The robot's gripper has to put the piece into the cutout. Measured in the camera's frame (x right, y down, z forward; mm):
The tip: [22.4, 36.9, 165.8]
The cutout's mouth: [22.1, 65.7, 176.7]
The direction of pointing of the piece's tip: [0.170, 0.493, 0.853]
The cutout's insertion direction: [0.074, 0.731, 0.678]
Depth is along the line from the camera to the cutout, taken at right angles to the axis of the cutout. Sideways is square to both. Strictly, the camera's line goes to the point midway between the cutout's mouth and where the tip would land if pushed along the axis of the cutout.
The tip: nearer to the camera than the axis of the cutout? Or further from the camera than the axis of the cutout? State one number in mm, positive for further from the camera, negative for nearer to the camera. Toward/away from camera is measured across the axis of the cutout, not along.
11.8

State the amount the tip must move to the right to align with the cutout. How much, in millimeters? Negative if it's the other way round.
-1.0

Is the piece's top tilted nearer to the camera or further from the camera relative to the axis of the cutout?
Nearer

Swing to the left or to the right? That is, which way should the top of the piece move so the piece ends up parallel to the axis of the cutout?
Right
